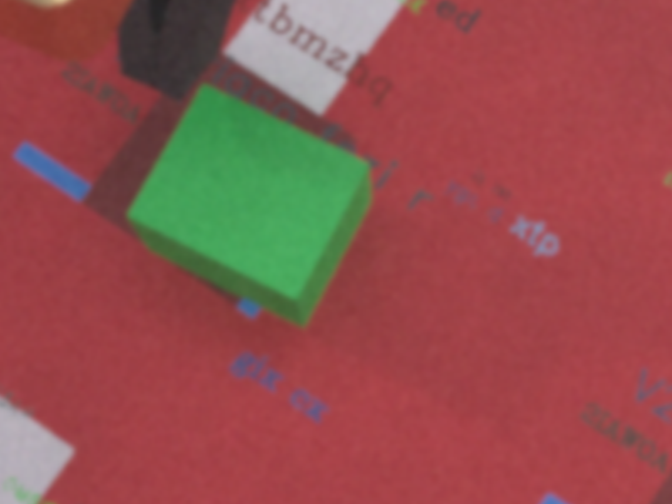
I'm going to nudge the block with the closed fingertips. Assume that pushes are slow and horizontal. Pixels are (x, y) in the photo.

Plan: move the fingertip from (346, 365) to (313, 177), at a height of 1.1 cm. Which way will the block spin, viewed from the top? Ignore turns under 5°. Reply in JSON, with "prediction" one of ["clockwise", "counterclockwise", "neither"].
{"prediction": "counterclockwise"}
